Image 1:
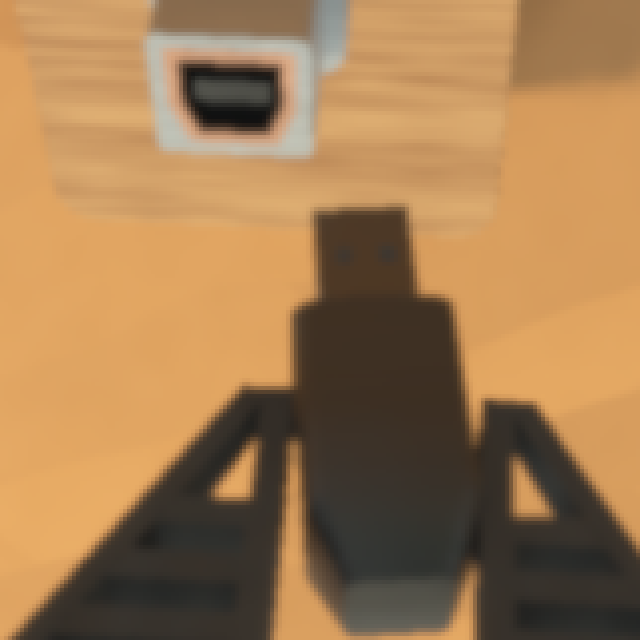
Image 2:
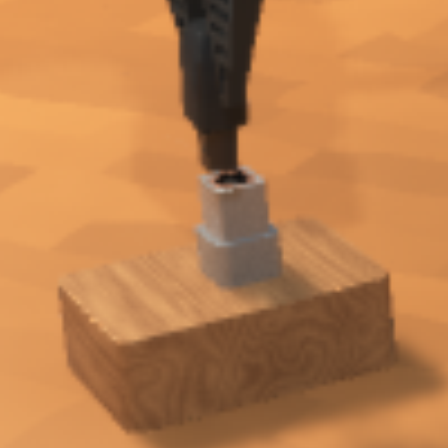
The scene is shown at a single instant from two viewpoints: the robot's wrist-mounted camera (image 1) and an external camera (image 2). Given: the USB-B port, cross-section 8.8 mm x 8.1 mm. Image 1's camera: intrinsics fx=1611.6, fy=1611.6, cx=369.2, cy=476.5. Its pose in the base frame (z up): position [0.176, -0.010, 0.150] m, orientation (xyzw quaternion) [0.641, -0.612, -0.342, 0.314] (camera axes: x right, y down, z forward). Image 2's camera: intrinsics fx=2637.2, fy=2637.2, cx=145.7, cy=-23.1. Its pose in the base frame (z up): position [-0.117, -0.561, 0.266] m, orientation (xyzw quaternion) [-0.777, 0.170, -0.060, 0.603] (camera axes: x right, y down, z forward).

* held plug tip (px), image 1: (358, 235)
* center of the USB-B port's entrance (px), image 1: (231, 98)
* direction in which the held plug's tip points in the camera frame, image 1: [-0.08, -0.82, 0.57]
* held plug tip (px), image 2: (218, 165)
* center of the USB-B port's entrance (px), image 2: (231, 179)
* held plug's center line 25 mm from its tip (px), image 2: (213, 69)
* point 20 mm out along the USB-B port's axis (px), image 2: (222, 101)
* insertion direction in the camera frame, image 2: [0.11, 0.96, 0.27]
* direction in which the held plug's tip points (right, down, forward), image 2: [0.06, 0.92, 0.39]
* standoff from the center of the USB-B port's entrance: 8.4 mm
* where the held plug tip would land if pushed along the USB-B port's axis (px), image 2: (221, 199)
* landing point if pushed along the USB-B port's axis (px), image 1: (364, 164)
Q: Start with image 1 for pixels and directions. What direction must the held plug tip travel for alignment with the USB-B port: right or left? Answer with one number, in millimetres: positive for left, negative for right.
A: +11.9
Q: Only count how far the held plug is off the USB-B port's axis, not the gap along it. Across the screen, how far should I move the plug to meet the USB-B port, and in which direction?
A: 11.9 mm to the left
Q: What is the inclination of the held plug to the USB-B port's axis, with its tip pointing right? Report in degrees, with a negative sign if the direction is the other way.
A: -8
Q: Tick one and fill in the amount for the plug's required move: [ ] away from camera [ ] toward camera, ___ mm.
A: Toward camera, 5.7 mm
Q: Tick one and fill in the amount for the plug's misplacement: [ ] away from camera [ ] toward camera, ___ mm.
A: Away from camera, 5.7 mm
